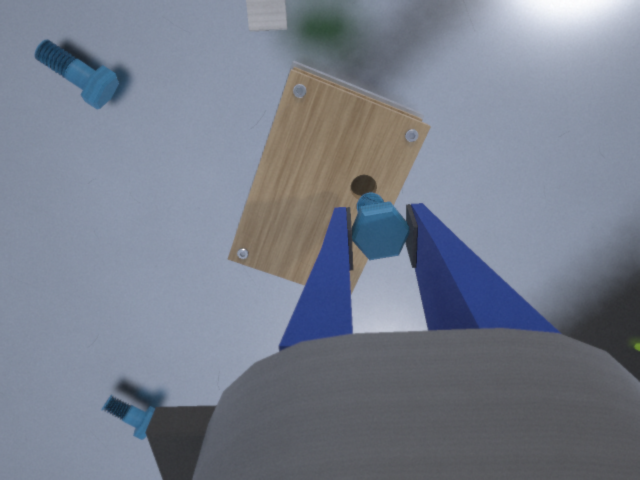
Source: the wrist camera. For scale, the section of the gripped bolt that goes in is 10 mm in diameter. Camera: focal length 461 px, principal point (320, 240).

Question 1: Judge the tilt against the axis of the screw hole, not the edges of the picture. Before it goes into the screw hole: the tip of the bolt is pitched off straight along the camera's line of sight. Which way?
Away from the lens

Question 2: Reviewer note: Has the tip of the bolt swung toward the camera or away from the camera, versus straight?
The tip has swung 2° away from the camera.

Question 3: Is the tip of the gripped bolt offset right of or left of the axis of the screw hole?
Right

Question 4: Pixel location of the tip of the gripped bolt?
(370, 205)

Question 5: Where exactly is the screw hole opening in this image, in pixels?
(363, 187)

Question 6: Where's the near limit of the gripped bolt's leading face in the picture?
(367, 192)

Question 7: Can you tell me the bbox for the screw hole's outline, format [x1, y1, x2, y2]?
[350, 174, 376, 200]

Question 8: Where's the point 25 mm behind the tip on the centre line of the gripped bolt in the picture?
(379, 230)

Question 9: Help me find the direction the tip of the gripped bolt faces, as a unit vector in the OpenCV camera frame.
[-0.01, -0.37, 0.93]

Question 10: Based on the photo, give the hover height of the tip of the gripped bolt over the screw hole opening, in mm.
23 mm

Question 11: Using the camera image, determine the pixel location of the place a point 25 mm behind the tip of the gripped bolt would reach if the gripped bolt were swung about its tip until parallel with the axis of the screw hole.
(378, 233)

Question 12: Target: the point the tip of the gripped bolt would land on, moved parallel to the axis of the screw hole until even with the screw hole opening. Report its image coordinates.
(365, 186)
